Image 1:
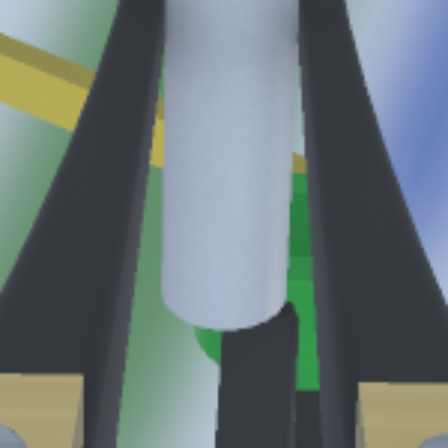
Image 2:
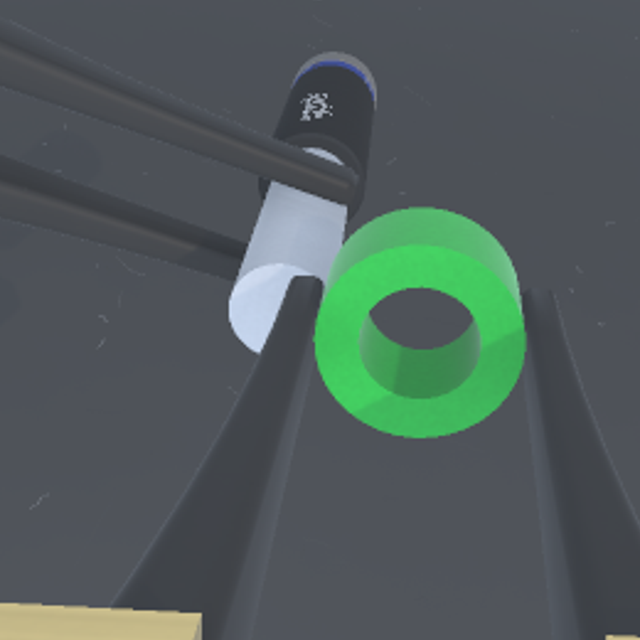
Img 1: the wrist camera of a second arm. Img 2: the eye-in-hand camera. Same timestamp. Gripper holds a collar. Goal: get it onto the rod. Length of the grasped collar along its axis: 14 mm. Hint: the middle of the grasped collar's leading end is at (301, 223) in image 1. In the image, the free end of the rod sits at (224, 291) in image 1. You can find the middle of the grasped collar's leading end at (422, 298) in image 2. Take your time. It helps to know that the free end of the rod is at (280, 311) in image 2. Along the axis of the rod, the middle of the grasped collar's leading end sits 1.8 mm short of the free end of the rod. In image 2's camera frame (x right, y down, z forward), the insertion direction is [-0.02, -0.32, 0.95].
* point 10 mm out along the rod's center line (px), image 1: (221, 369)
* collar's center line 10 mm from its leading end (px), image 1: (297, 297)
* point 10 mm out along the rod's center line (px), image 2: (272, 344)
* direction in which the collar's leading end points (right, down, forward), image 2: [0.01, -0.32, 0.95]
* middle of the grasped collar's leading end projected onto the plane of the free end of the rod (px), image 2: (422, 293)
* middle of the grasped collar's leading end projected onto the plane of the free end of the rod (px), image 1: (302, 210)
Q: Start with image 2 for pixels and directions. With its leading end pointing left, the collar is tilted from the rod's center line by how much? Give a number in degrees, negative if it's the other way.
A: -1.8
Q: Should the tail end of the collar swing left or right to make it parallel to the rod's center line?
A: right
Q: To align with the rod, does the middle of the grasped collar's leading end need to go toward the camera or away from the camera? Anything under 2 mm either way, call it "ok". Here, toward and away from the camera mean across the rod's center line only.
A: away
